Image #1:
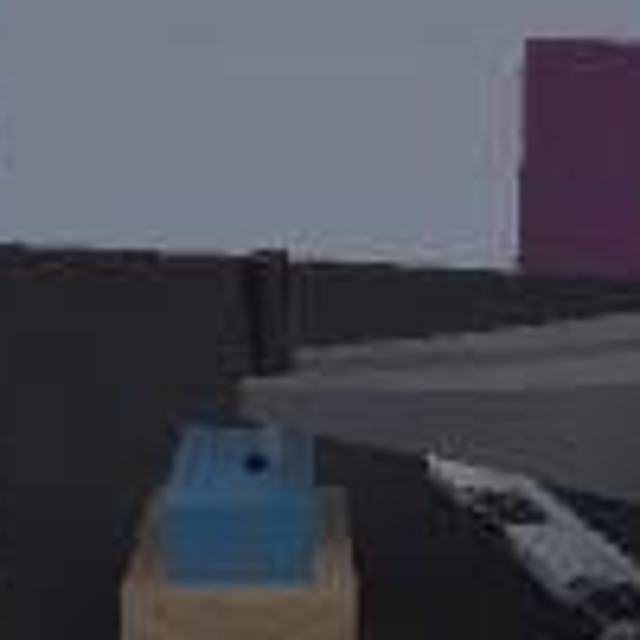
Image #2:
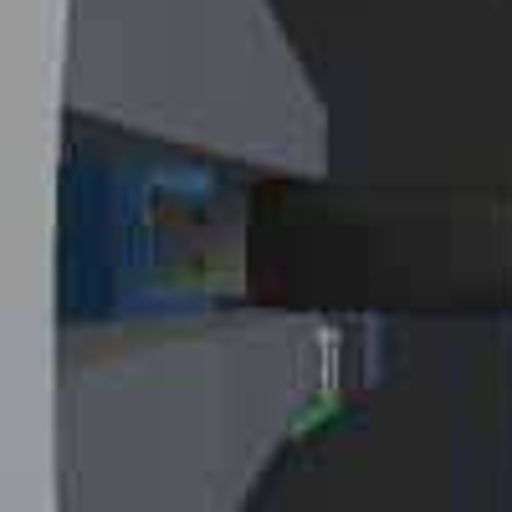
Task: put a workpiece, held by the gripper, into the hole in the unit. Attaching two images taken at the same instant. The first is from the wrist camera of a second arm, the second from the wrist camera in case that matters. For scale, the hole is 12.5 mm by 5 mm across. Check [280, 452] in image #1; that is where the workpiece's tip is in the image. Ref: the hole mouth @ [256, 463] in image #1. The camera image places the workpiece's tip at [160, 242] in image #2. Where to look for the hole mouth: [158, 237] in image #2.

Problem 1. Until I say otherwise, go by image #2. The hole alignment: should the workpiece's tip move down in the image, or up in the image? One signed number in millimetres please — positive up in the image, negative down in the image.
0.6
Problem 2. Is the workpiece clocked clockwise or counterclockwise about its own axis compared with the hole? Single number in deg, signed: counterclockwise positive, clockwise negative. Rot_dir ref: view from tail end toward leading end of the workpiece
-7
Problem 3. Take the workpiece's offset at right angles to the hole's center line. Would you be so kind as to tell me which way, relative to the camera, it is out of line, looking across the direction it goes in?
Toward the camera
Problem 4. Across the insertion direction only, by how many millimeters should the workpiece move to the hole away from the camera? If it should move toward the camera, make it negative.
+5.3 mm
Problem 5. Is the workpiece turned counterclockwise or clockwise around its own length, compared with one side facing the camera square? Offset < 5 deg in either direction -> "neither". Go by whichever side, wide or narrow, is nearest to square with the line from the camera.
neither
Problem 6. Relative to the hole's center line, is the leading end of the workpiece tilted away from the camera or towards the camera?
towards
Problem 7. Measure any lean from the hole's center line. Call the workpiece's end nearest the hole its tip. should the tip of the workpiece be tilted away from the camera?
yes
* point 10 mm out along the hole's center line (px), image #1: [256, 420]
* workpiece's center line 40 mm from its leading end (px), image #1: [266, 273]
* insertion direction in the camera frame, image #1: [-0.01, 0.97, 0.24]
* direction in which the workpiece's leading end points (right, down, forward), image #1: [0.07, 0.97, 0.24]
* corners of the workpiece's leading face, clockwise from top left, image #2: [155, 190], [167, 192], [165, 292], [153, 294]
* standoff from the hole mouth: 2.7 mm
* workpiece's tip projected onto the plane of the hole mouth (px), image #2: [140, 242]
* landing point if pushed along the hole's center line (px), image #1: [280, 464]
